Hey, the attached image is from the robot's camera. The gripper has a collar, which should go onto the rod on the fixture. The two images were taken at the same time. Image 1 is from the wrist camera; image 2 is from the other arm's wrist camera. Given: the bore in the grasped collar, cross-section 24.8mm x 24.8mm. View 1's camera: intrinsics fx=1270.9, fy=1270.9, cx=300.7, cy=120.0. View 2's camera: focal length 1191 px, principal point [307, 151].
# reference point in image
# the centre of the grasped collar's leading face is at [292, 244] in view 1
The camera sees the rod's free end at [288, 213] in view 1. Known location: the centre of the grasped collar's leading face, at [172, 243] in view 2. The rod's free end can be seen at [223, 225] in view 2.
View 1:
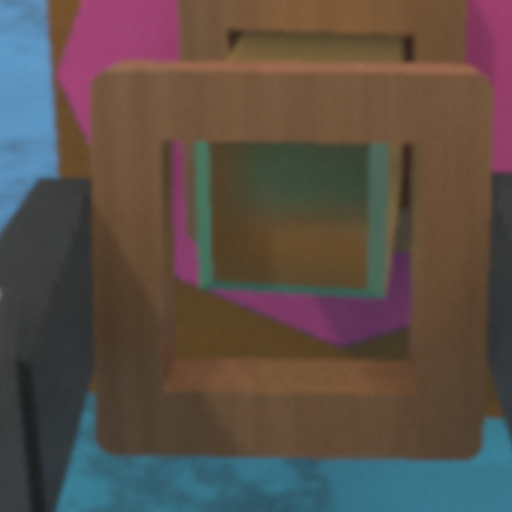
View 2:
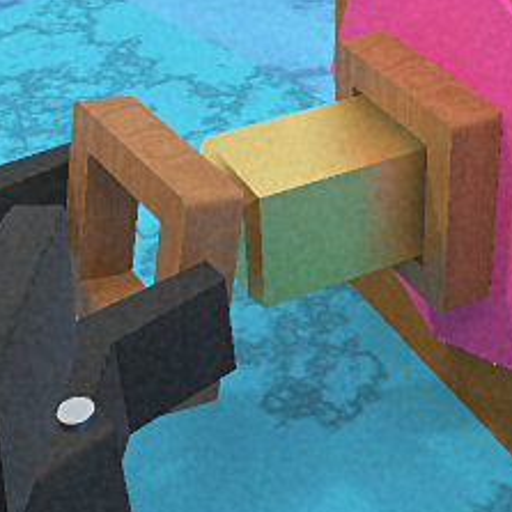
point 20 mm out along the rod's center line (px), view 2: [109, 260]
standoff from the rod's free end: 9.7 mm
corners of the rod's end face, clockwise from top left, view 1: [208, 135], [369, 141], [367, 289], [212, 281]
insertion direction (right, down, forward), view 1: [0.12, -0.32, 0.94]
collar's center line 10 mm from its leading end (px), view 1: [290, 268]

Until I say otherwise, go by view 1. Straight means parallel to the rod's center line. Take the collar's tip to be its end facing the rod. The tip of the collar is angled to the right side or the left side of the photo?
It is angled to the left side.

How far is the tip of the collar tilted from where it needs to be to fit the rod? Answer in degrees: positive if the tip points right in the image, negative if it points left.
-2.4°
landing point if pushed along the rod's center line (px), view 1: [303, 208]
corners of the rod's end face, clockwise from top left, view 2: [198, 156], [243, 206], [248, 296], [205, 242]

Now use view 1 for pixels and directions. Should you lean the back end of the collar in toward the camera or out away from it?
away

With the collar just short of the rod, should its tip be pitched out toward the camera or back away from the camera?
Out toward the camera

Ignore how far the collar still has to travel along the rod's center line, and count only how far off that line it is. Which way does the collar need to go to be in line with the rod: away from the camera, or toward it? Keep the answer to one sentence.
It needs to go away from the camera.

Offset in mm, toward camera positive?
1.1 mm
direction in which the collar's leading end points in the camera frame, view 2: [0.82, -0.13, 0.56]

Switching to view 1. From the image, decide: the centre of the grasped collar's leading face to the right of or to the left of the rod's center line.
right

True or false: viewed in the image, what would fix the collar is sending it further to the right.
False
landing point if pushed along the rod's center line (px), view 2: [226, 226]
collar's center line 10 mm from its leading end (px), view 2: [116, 254]
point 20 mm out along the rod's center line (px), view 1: [261, 294]
